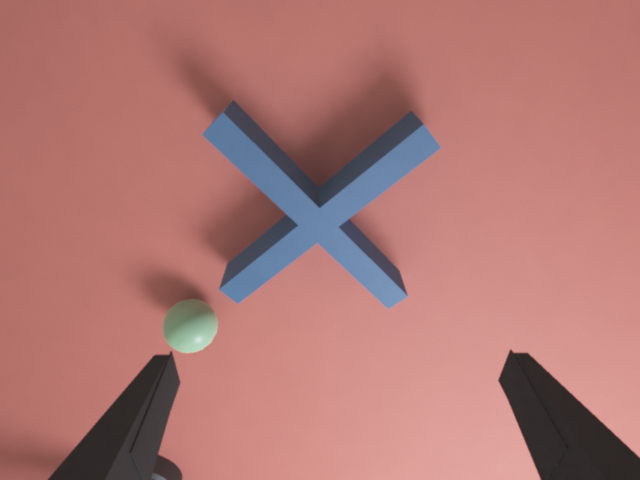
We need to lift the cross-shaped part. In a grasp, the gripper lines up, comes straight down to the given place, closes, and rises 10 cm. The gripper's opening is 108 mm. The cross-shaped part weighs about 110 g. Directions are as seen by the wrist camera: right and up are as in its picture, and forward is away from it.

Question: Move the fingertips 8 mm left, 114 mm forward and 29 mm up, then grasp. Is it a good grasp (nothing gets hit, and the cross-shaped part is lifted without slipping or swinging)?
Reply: No

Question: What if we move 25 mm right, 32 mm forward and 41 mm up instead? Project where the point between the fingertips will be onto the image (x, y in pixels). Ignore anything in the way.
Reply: (398, 240)

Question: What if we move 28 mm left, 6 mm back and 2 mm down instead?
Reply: (251, 378)

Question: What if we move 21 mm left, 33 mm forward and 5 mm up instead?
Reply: (287, 327)

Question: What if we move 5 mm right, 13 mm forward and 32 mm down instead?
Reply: (354, 442)
